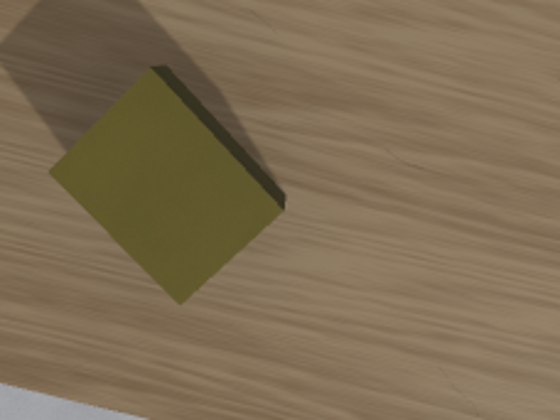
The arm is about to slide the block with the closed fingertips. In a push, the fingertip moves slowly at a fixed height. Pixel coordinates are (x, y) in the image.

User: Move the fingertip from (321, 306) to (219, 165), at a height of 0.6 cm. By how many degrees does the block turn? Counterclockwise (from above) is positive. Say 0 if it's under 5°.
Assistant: 29
